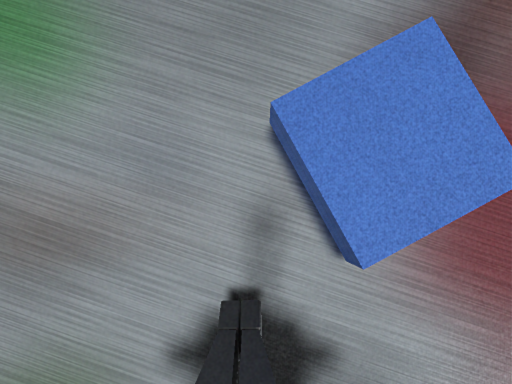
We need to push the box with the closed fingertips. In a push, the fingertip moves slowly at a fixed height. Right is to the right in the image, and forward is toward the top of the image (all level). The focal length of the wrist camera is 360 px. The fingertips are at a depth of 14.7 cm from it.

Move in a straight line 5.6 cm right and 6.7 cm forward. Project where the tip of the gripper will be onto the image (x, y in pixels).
(375, 153)

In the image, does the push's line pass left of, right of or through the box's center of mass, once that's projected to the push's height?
Through it

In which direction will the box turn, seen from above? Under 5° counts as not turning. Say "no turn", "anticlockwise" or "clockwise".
no turn

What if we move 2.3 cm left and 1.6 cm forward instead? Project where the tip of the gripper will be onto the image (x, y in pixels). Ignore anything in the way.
(187, 275)
